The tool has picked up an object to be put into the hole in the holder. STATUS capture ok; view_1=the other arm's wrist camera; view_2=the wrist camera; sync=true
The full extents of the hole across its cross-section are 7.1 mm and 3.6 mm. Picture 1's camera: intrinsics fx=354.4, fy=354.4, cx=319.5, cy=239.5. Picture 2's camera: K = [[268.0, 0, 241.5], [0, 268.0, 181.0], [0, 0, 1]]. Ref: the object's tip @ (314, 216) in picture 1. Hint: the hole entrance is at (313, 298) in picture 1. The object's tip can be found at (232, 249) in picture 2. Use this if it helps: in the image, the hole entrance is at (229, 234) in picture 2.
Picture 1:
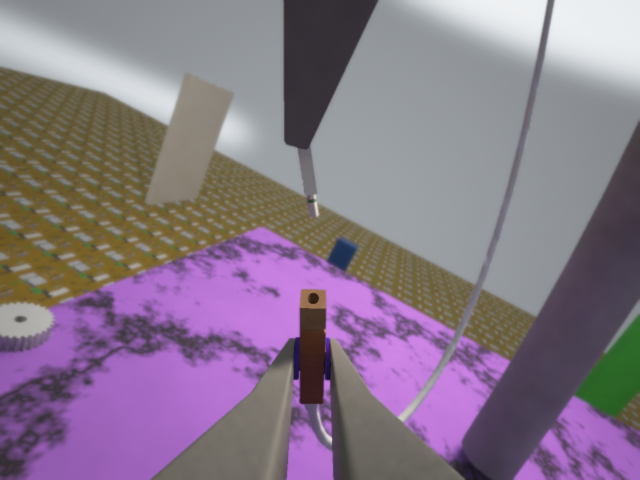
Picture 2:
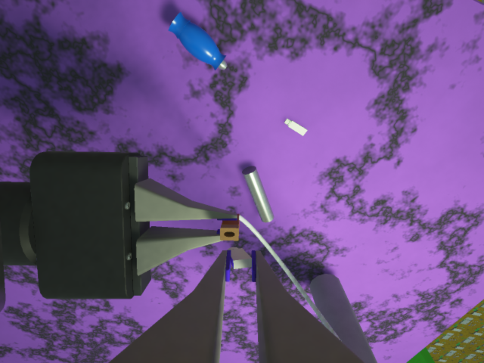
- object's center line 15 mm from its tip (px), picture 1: (306, 165)
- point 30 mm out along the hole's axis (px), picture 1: (314, 206)
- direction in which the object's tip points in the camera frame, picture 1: [0.15, 0.97, 0.18]
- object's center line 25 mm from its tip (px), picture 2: (241, 261)
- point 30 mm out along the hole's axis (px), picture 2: (226, 252)
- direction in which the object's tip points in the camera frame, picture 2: [-0.18, 0.04, 0.98]
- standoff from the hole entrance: 2.61 cm
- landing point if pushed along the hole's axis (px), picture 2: (234, 234)
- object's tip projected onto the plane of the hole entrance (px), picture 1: (312, 293)

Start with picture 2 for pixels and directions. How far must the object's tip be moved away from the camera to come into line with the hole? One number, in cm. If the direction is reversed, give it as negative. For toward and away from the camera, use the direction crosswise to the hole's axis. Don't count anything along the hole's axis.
+0.05

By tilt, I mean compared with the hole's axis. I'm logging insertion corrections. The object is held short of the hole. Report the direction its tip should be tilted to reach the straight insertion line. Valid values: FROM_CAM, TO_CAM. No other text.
TO_CAM

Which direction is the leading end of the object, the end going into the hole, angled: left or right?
left

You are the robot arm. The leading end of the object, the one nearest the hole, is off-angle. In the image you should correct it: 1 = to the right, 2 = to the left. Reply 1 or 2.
1

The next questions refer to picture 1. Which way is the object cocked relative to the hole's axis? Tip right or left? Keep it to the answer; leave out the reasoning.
right
